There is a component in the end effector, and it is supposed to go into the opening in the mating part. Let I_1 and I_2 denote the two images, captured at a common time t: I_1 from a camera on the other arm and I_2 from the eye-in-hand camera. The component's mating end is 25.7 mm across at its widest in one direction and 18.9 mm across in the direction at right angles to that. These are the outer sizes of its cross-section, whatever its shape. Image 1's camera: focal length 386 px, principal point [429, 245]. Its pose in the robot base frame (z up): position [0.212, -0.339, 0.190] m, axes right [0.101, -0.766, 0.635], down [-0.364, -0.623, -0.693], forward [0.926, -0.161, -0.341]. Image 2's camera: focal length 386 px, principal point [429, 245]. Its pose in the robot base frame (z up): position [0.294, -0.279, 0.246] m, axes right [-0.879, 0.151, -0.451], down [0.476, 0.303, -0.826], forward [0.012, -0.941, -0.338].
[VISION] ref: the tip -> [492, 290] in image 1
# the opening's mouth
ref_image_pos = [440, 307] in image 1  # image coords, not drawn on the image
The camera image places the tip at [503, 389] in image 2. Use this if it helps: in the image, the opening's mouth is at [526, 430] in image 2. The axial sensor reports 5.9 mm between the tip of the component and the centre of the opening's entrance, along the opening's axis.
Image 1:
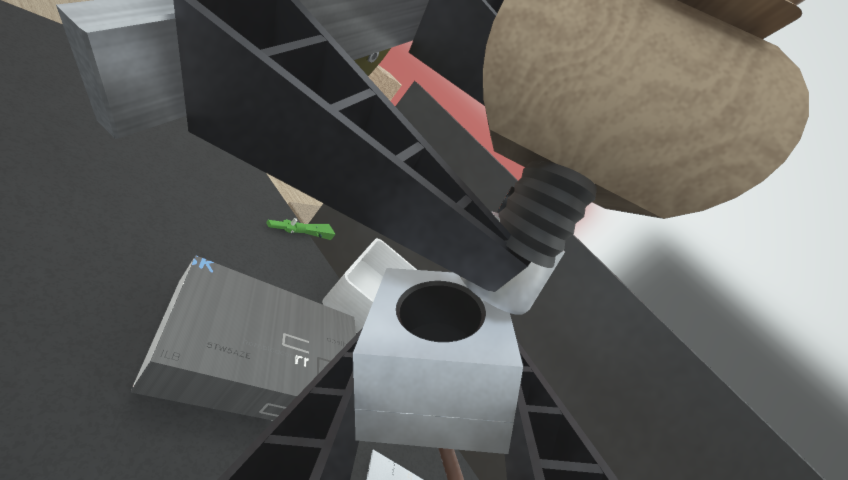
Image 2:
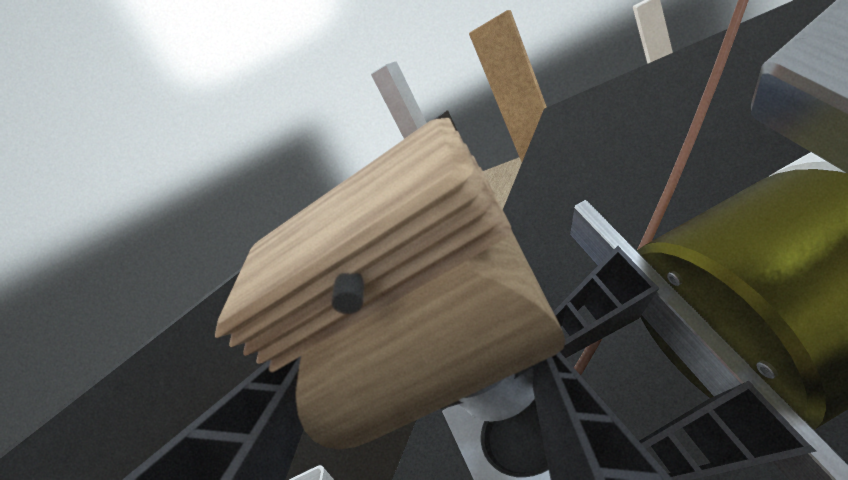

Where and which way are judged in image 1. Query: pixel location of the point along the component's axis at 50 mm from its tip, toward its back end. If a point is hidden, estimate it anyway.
[606, 95]

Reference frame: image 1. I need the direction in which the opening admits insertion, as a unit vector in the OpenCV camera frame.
[-0.05, 0.93, 0.37]

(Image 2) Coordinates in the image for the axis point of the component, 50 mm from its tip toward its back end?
[408, 293]

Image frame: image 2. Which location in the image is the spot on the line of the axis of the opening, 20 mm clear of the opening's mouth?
[522, 424]

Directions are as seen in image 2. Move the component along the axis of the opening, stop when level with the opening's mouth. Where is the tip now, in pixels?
[505, 392]

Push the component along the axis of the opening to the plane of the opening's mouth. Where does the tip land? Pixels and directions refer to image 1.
[489, 311]

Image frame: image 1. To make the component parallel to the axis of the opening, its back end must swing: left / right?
left

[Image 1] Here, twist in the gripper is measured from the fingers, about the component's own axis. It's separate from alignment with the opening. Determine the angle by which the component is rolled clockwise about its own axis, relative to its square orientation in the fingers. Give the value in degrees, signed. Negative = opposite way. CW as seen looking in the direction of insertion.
-12

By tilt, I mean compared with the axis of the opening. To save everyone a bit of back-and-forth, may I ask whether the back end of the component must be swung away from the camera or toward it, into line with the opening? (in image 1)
Toward

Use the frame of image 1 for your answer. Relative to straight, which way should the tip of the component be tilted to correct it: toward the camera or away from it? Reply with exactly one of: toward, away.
away

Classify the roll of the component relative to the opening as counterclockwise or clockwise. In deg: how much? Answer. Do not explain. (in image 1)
clockwise, 10 degrees

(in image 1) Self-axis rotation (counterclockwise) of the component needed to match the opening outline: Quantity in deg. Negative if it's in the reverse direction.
10
